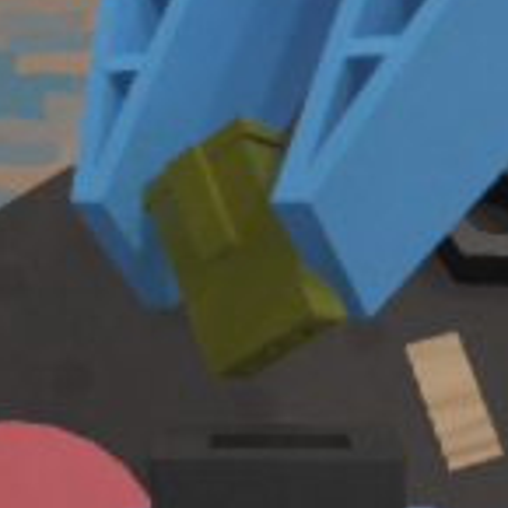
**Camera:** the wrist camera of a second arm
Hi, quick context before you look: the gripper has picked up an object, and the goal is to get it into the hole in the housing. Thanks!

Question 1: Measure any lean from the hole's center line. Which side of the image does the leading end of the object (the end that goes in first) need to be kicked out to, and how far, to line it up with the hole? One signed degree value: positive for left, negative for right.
21°
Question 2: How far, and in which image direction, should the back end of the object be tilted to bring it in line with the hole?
21° to the right
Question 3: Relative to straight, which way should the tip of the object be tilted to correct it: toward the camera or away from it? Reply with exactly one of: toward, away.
away
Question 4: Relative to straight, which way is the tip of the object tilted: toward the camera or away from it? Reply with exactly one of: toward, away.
toward
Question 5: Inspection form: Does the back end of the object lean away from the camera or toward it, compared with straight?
The back end leans 26° away from the camera.
